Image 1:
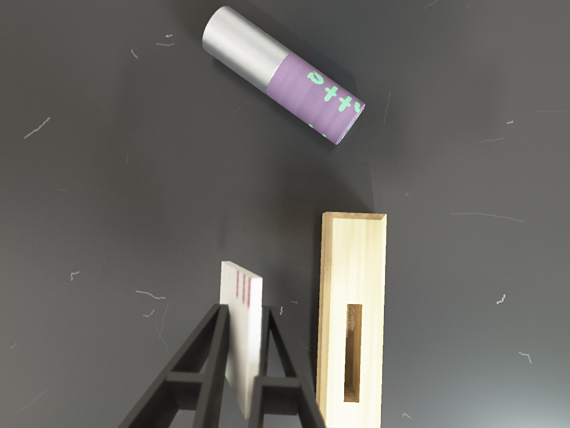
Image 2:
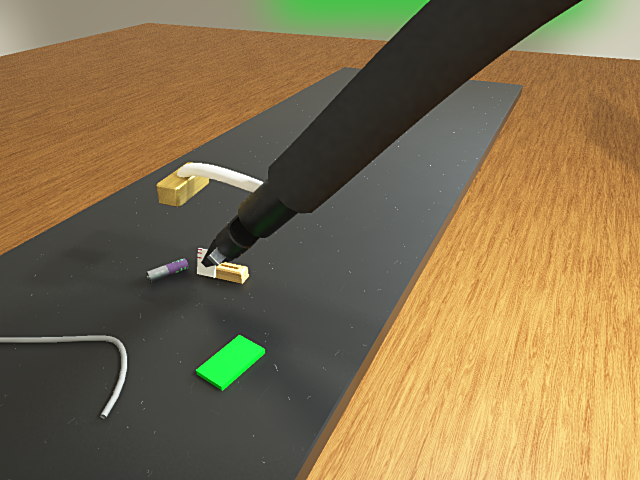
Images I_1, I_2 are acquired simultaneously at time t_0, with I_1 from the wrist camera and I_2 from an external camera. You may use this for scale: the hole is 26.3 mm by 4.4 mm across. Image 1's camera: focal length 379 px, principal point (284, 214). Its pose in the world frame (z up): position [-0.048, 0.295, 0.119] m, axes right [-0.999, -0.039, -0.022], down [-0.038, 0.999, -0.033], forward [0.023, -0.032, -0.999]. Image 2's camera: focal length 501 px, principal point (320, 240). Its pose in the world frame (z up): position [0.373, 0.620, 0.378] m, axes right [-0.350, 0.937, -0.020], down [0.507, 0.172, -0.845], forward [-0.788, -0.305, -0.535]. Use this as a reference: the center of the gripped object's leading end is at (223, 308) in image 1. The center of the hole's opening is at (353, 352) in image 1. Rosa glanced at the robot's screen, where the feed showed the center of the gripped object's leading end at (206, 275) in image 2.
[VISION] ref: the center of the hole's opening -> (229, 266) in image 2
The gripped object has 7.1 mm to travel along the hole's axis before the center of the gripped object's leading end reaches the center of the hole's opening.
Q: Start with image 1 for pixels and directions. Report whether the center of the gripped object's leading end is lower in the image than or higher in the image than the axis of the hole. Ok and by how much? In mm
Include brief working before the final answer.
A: Leading end at (223, 308), hole at (353, 352)
Gap along the axis ≈ 7.1 mm
Pushed straight in, it lands at (228, 303)
Its miss has a component of 48.9 px up in the image
Scale that way ≈ 3.75 px/mm
Offset = 48.9 / 3.75 = 13.0 mm
Answer: 13.0 mm higher
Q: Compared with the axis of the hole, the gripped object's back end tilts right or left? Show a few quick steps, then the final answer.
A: Leading end at (223, 308)
30 mm back along its center line: (251, 344)
If it were straight, that would be at (192, 346)
The difference has a component of 57.4 px right
At about 5.67 px/mm, that's 57.4 / 5.67 = 10.1 mm
Its back end leans asin(10.1 / 30) = 20° that way, so its leading end points left
Answer: right
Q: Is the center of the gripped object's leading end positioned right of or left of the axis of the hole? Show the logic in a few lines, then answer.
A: Leading end at (223, 308), hole at (353, 352)
Gap along the axis ≈ 7.1 mm
Pushed straight in, it lands at (228, 303)
Its miss has a component of 124.5 px left
Scale that way ≈ 3.71 px/mm
Offset = 124.5 / 3.71 = 33.6 mm
Answer: left
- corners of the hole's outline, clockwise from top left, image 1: (346, 303), (362, 304), (359, 403), (343, 402)
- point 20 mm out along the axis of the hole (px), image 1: (367, 383)
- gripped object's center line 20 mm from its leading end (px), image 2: (206, 259)
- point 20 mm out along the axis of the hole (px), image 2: (227, 253)
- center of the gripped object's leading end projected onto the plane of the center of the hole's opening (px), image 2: (206, 280)
